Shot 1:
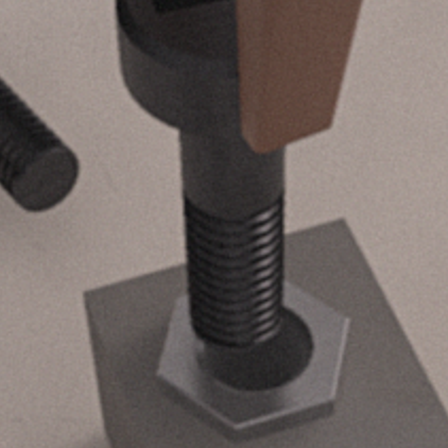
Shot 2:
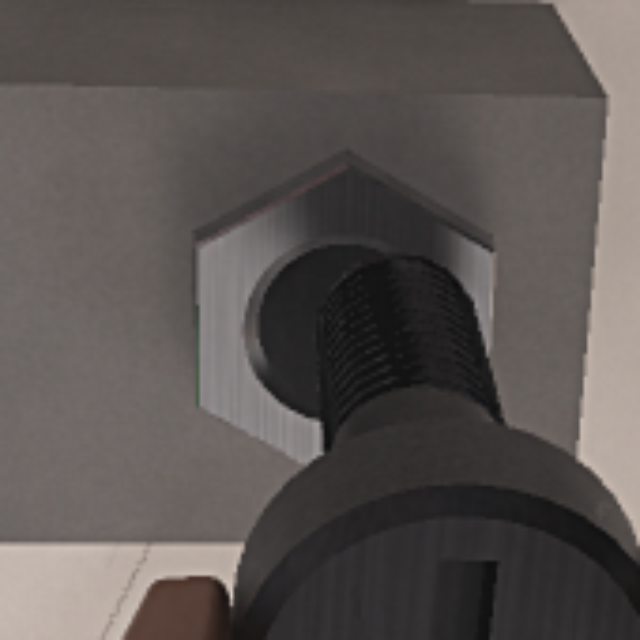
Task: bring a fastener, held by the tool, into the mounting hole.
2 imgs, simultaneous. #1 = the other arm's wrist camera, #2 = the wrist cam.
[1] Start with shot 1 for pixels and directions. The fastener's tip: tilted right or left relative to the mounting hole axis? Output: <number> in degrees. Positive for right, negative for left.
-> -0.7

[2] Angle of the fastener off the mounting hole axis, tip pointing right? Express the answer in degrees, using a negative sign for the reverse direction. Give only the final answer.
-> -0.7

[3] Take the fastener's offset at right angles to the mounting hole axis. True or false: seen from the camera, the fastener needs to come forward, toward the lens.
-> True

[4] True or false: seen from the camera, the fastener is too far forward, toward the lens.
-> False
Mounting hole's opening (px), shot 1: [253, 345]
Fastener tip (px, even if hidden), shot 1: [236, 318]
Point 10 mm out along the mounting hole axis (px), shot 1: [252, 306]
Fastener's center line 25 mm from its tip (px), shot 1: [233, 212]
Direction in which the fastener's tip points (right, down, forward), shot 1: [0.00, 0.52, 0.85]
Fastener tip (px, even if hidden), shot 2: [396, 326]
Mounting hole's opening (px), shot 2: [344, 331]
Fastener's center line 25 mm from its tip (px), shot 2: [413, 435]
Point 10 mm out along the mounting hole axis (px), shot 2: [348, 370]
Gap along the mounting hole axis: 1.9 mm
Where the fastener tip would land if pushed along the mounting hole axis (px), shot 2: [394, 319]
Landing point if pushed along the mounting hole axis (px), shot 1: [236, 326]

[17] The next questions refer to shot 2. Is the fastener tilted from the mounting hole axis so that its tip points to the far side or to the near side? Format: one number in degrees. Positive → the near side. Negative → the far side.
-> 0.6
